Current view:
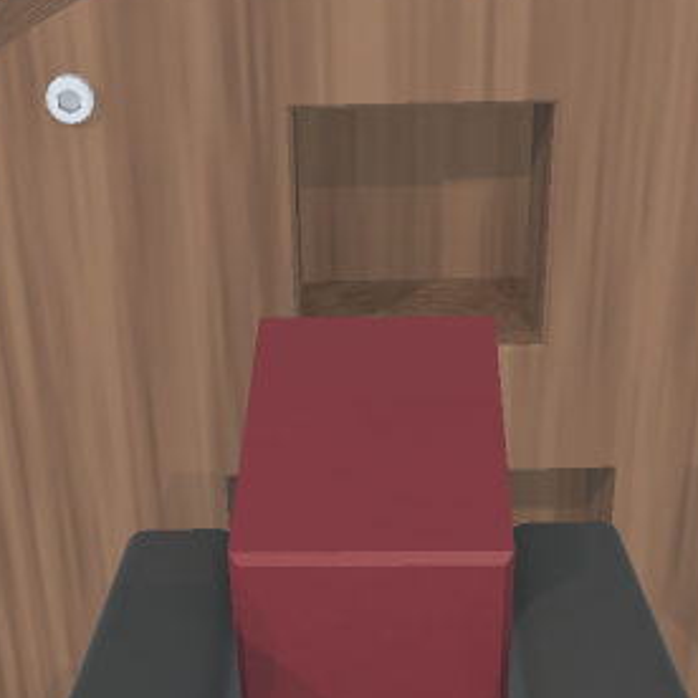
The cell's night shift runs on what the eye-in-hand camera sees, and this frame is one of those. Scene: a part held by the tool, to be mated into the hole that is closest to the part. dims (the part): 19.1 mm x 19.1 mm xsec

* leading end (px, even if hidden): (378, 414)
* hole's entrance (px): (423, 234)
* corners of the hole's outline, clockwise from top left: (292, 111), (555, 105), (542, 346), (301, 352)
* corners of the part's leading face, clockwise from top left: (268, 321), (486, 319), (480, 500), (279, 501)
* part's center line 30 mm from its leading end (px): (373, 636)
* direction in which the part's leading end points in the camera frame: [0.02, -0.64, 0.77]
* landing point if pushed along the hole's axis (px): (365, 213)
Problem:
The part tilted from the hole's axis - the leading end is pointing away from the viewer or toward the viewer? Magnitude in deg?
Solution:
toward, 3°
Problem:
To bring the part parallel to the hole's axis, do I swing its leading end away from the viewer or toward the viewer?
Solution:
away
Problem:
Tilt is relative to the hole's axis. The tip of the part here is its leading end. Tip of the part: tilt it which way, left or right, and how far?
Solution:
3° to the left
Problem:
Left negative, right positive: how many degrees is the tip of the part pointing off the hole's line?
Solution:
3°
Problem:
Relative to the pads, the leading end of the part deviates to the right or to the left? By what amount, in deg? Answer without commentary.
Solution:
right, 1°
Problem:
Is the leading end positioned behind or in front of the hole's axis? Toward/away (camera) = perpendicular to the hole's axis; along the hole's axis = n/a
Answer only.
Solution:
in front
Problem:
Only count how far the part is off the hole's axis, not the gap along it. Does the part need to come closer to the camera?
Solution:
No.
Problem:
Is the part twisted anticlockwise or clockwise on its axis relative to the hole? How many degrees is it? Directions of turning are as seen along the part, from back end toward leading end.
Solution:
0°
